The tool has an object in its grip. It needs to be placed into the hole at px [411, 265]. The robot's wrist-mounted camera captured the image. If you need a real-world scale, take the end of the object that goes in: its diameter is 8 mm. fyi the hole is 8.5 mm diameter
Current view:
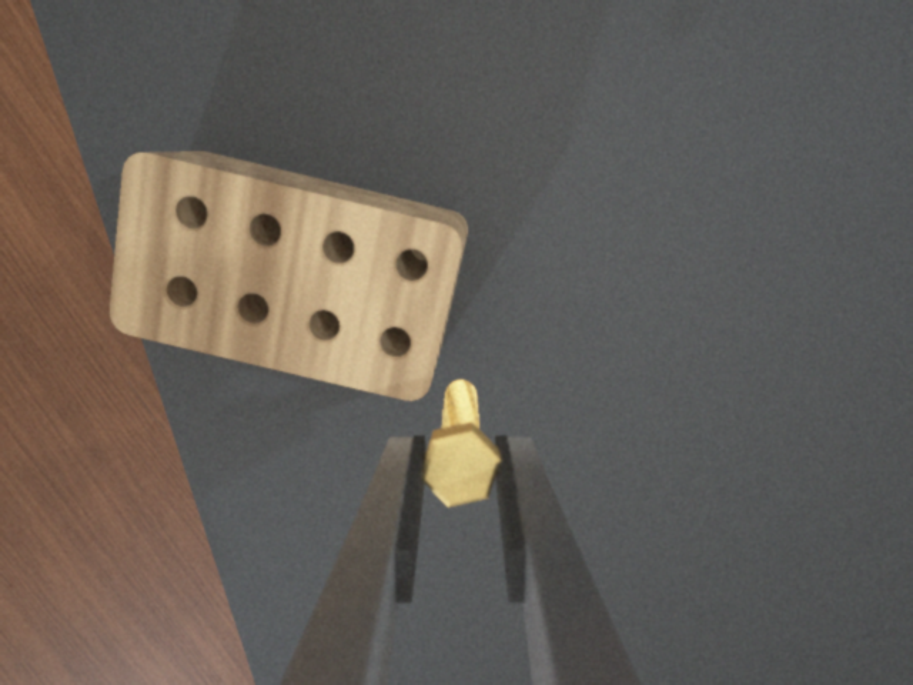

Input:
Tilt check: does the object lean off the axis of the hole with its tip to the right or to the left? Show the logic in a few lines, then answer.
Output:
Tip at x=460, y=394
50 mm back along its center line: x=460, y=459
If it were straight, that would be at x=446, y=487
The difference has a component of 13.8 px to the right
At about 5.47 px/mm, that's 13.8 / 5.47 = 2.5 mm
Its rear end leans asin(2.5 / 50) = 3° that way, so its tip points to the left
Answer: left

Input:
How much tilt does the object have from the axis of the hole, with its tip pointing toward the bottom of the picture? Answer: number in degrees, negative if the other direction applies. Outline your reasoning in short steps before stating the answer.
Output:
Tip at x=460, y=394
50 mm back along its center line: x=460, y=459
If it were straight, that would be at x=446, y=487
The difference has a component of 27.5 px toward the top of the picture
At about 5.01 px/mm, that's 27.5 / 5.01 = 5.5 mm
Its rear end leans asin(5.5 / 50) = 6° that way, so its tip points toward the bottom of the picture
Answer: 6

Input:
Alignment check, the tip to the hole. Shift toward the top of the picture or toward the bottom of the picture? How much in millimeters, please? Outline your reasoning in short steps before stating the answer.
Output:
Tip at x=460, y=394, hole at x=411, y=265
Gap along the axis ≈ 14.9 mm
Pushed straight in, it lands at x=463, y=375
Its miss has a component of 109.6 px toward the bottom of the picture
Scale that way ≈ 3.64 px/mm
Offset = 109.6 / 3.64 = 30.1 mm
Answer: up, 30.1 mm
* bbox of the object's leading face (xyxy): [445, 379, 475, 409]
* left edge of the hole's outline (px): x=395, y=265
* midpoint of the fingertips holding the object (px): x=460, y=453
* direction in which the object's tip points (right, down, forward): [0.00, -0.16, 0.99]
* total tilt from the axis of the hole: 7 deg
